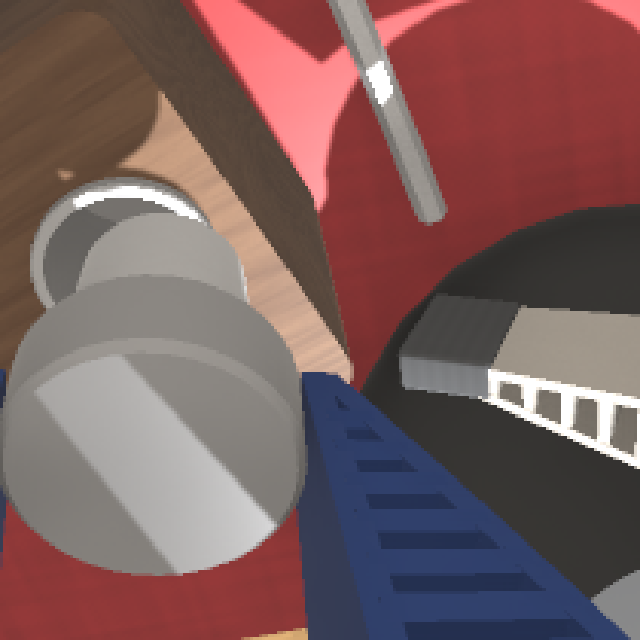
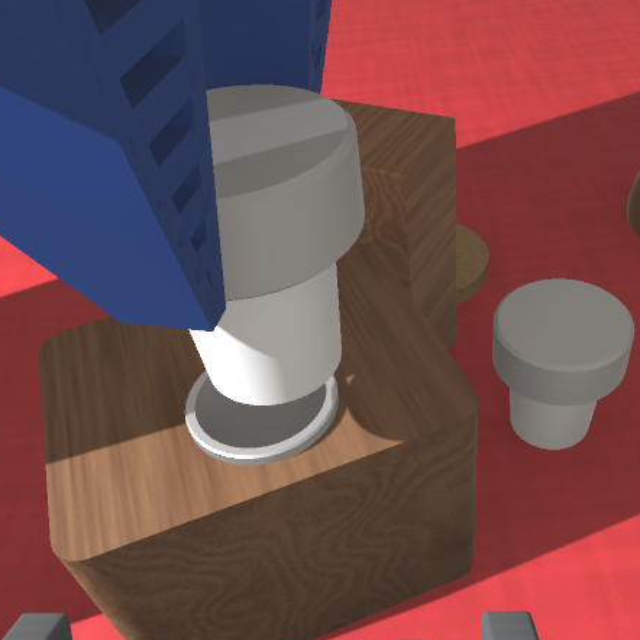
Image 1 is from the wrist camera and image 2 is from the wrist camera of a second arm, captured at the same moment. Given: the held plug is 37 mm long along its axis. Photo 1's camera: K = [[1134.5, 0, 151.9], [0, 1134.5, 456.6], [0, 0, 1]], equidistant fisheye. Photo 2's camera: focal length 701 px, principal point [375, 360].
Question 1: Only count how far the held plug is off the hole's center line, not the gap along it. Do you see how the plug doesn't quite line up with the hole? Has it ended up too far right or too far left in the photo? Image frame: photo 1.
It's ended up too far right.
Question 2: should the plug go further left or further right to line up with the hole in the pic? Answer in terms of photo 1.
further left
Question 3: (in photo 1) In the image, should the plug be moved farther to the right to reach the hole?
No
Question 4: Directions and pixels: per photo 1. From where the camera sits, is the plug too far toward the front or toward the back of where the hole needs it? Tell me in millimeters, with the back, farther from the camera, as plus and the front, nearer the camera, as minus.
-8 mm
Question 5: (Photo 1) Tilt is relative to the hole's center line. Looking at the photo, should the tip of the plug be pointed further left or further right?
It should be pointed further left.
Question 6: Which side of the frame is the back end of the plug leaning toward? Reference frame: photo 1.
Left
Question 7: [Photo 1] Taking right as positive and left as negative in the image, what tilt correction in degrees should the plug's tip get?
-2°
